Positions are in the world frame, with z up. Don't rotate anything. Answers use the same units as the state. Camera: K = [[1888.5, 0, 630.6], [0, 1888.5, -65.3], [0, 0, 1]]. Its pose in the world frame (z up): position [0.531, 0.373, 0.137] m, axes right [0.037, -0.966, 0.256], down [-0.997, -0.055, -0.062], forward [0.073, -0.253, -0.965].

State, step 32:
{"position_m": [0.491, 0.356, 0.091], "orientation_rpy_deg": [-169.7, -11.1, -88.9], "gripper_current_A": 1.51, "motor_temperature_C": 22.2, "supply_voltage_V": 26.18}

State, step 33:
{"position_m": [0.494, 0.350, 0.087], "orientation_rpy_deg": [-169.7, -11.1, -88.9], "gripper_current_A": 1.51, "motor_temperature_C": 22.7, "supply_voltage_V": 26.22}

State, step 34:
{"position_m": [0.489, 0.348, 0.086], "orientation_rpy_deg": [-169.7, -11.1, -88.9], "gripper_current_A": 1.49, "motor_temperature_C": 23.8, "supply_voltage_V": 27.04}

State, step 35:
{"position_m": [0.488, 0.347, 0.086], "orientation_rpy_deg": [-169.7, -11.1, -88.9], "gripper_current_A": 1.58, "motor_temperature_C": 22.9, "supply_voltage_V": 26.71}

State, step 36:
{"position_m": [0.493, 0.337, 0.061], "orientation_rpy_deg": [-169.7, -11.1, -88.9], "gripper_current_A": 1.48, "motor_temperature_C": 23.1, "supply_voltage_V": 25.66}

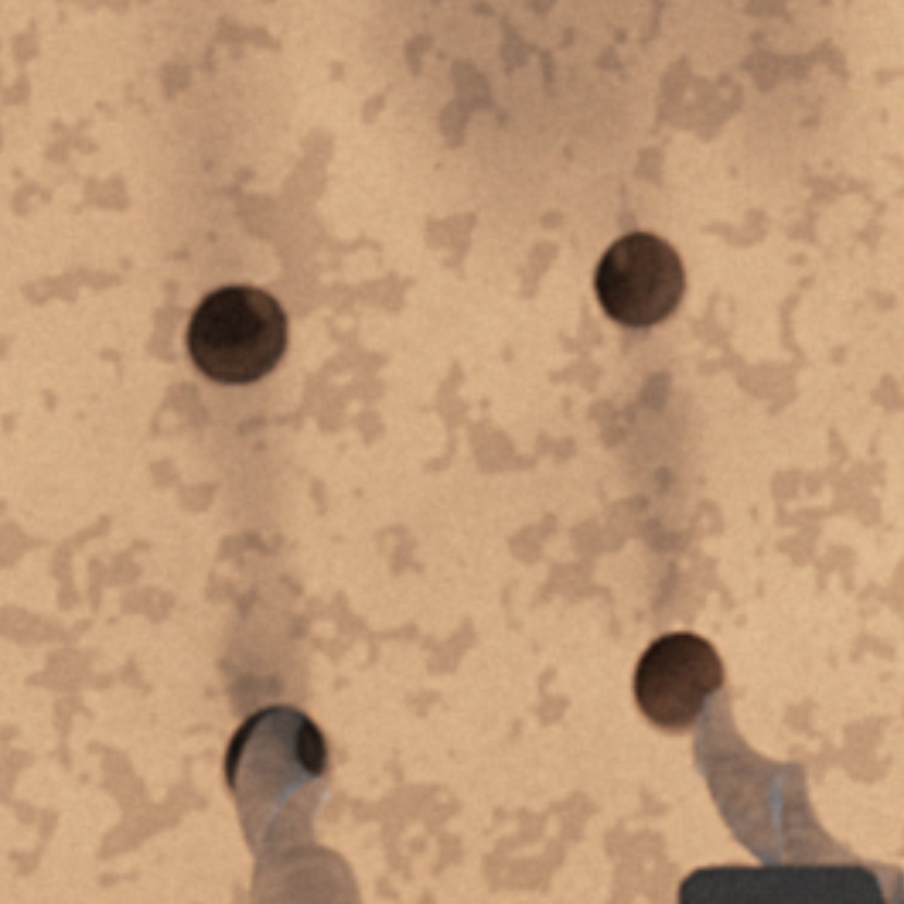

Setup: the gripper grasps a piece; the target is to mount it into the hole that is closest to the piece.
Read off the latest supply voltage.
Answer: 25.66 V
